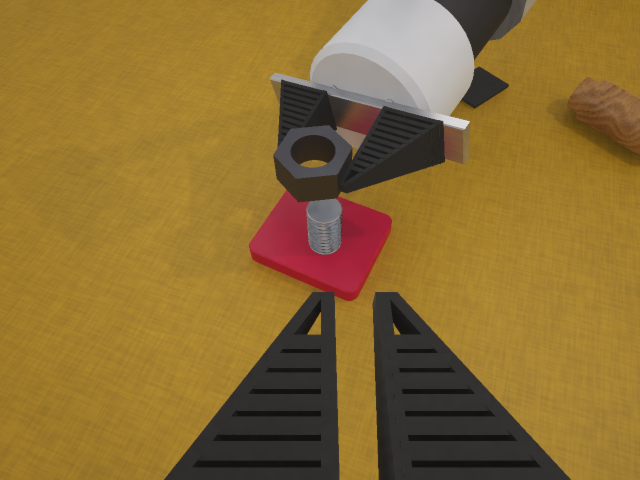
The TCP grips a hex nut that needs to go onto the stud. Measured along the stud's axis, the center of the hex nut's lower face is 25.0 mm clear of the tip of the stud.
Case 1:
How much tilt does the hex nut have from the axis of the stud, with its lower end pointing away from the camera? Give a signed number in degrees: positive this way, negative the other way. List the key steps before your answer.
Lower end at (314, 175)
10 mm back along its center line: (313, 161)
If it were straight, that would be at (313, 161)
The difference has a component of 0.0 px farther from the camera
At about 1.55 px/mm, that's 0.0 / 1.55 = 0.0 mm
Its top leans asin(0.0 / 10) = 0° that way
Answer: 0

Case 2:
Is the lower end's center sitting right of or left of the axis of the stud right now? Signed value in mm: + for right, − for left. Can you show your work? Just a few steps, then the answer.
Lower end at (314, 175), stud at (324, 208)
Gap along the axis ≈ 25.0 mm
Pushed straight on, it lands at (315, 207)
Its miss has a component of 8.5 px left
Scale that way ≈ 1.87 px/mm
Offset = 8.5 / 1.87 = 4.5 mm
Answer: -4.5

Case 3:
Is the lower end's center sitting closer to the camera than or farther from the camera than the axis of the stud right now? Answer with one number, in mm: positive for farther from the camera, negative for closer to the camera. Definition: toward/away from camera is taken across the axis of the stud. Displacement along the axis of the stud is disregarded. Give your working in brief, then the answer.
Lower end at (314, 175), stud at (324, 208)
Gap along the axis ≈ 25.0 mm
Pushed straight on, it lands at (315, 207)
Its miss has a component of 1.9 px farther from the camera
Scale that way ≈ 1.47 px/mm
Offset = 1.9 / 1.47 = 1.3 mm
Answer: 1.3

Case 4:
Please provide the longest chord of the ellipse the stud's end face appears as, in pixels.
34

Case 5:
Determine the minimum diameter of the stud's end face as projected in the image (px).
27
